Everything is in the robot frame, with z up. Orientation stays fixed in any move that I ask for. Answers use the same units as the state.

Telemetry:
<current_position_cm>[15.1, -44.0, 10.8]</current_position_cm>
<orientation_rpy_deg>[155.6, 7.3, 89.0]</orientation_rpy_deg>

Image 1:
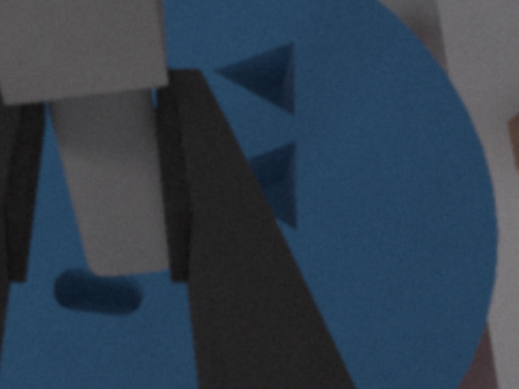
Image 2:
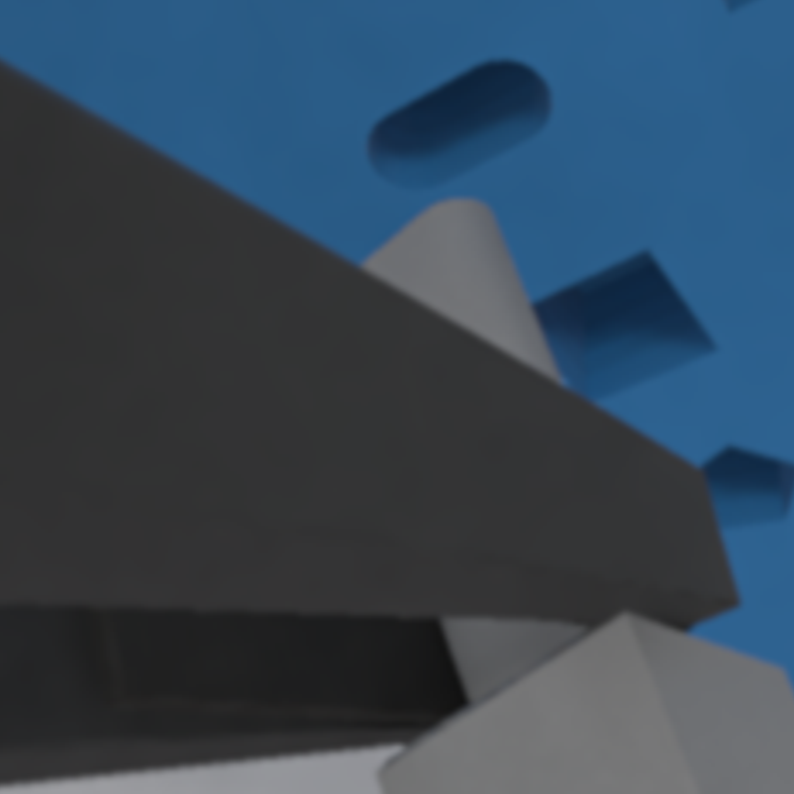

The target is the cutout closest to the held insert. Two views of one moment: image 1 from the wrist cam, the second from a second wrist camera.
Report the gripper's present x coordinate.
15.1

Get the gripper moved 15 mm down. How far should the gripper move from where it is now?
[0.0, 0.0, -1.5]
